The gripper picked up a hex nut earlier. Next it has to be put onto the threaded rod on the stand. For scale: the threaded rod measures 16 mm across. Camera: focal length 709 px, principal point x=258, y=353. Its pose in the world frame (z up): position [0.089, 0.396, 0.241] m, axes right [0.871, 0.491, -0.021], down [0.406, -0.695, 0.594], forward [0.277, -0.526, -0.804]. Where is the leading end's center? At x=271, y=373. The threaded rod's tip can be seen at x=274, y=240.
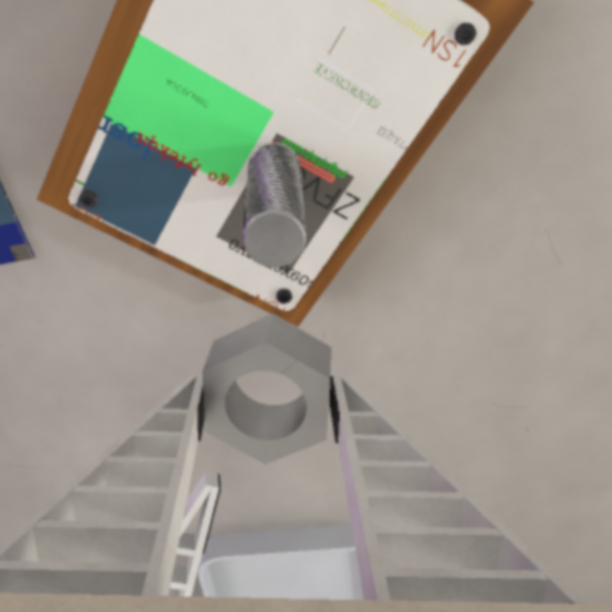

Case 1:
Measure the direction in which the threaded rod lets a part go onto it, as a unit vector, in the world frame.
[0.00, 0.00, -1.00]
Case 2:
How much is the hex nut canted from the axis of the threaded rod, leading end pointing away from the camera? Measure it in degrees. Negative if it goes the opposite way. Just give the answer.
8
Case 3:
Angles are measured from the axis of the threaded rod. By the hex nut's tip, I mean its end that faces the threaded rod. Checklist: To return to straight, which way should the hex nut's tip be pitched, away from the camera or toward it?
The tip should be pitched 8° toward the camera.
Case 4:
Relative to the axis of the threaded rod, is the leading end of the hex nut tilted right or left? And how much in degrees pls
right, 5°
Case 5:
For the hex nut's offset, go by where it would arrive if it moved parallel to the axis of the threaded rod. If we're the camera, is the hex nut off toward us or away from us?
away from us
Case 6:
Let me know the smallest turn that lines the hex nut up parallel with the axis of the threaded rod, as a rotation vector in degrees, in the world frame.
[4, 8, 0]
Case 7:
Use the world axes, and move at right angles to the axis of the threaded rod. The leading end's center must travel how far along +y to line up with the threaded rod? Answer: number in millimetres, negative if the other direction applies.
14.1
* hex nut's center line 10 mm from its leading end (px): x=267, y=397
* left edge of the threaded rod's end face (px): x=244, y=240
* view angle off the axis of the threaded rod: 27°
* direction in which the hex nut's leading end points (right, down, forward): [0.11, -0.48, 0.87]
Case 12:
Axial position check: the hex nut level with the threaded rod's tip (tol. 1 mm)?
no
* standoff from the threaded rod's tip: 31.7 mm
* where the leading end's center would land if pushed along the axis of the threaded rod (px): x=272, y=297
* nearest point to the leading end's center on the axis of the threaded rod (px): x=273, y=311
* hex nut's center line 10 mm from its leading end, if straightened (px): x=271, y=402
